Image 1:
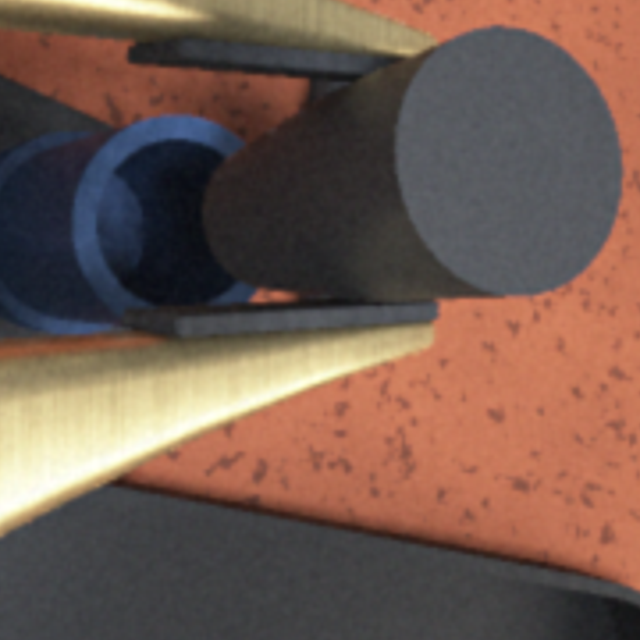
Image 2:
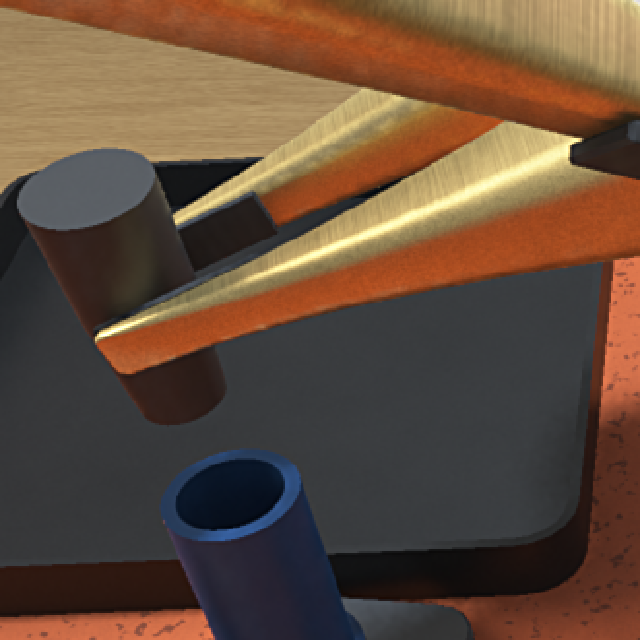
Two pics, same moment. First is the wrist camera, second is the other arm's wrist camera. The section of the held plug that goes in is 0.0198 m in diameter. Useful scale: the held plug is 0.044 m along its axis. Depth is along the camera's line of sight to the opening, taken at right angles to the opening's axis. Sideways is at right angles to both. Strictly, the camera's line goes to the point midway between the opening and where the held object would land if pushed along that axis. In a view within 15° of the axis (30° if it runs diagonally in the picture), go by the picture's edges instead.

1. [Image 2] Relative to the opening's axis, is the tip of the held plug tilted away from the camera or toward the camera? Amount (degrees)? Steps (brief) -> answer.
Tip at (182, 394)
30 mm back along its center line: (119, 258)
If it were straight, that would be at (126, 250)
The difference has a component of 5.6 px toward the camera
At about 3.23 px/mm, that's 5.6 / 3.23 = 1.7 mm
Its tail end leans asin(1.7 / 30) = 3° that way, so its tip points away from the camera
Answer: Away, 3 deg
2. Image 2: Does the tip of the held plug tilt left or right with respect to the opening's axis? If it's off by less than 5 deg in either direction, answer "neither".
neither
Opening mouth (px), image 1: (179, 223)
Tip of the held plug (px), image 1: (271, 216)
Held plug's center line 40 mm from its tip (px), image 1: (487, 166)
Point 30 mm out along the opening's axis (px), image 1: (280, 215)
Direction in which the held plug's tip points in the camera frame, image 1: [-0.45, 0.12, 0.88]
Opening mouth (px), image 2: (230, 493)
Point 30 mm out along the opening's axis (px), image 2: (181, 366)
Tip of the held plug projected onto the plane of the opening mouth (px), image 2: (222, 495)
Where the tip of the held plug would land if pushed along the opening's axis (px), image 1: (191, 223)
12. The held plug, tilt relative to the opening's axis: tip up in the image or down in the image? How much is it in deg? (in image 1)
Down, 4 deg
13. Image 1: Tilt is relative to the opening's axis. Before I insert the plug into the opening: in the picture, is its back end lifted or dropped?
Lifted
